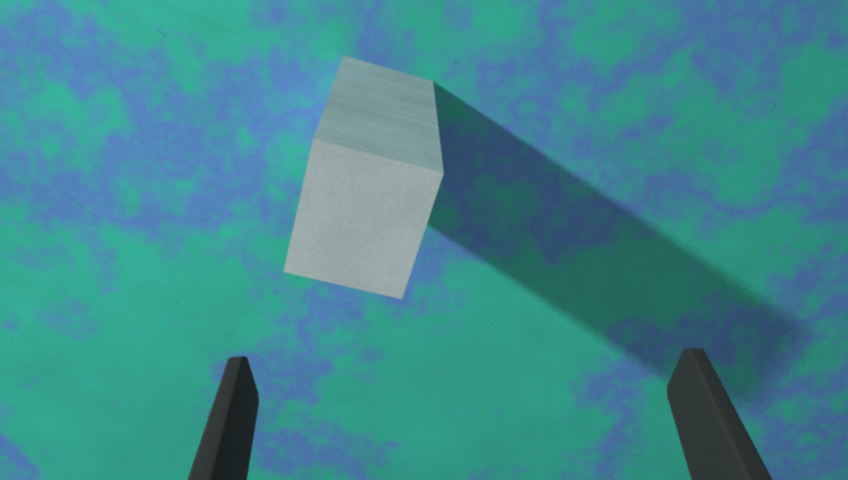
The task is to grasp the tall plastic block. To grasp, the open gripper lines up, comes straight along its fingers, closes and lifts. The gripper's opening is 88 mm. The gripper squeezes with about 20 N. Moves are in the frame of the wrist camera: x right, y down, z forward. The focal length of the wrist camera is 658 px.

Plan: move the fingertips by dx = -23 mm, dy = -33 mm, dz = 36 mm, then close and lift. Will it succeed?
No.

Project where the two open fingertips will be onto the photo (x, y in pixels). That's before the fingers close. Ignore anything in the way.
(202, 221) and (537, 215)

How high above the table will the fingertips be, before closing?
87 mm

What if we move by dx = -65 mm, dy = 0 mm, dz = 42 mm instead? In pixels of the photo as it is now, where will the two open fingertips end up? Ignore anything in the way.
(52, 344) and (377, 338)

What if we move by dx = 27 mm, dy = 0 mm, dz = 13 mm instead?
(388, 364) and (772, 357)

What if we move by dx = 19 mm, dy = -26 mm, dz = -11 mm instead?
(339, 251) and (797, 243)

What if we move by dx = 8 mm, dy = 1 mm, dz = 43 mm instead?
(324, 348) and (646, 343)

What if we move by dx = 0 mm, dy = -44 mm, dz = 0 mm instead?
(253, 164) and (674, 158)

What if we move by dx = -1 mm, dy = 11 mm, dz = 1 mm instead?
(252, 428) and (669, 420)

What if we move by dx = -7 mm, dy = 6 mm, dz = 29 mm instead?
(256, 378) and (605, 371)

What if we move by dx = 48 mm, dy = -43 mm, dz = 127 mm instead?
(454, 203) and (673, 199)
